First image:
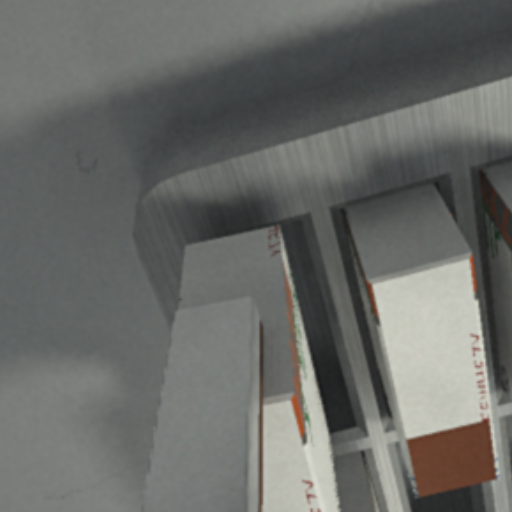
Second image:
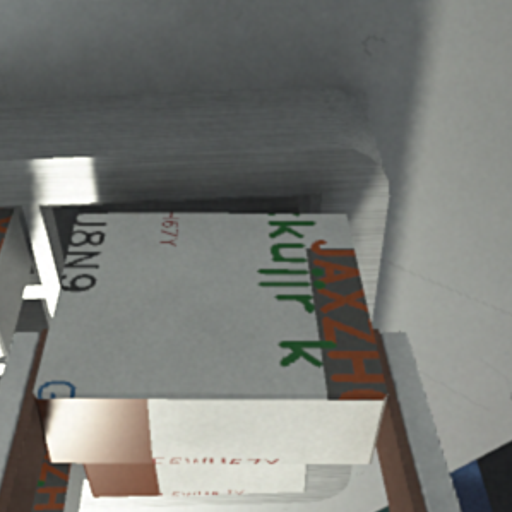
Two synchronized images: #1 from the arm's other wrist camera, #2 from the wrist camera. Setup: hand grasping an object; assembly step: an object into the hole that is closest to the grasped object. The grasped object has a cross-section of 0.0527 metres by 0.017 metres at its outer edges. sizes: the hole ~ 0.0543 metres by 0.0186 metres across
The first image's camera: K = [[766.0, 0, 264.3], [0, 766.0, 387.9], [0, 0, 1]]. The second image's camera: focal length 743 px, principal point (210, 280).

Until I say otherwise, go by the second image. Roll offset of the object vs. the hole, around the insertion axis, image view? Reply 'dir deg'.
cw 3
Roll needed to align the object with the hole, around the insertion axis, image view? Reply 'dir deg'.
ccw 3
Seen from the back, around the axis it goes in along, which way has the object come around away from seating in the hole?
Clockwise
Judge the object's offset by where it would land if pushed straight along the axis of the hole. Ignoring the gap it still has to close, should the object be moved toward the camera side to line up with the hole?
No
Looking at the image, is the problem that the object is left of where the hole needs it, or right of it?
It's right of it.
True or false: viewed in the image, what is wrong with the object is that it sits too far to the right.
True
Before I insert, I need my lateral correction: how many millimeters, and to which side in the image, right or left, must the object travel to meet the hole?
6.0 mm, left
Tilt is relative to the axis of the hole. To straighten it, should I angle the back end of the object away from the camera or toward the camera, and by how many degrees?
Away from the camera, 2 degrees
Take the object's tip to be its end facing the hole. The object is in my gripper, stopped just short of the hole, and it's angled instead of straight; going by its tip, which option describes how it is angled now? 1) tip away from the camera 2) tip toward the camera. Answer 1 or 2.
1
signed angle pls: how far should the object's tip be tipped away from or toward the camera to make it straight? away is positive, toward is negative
-2°
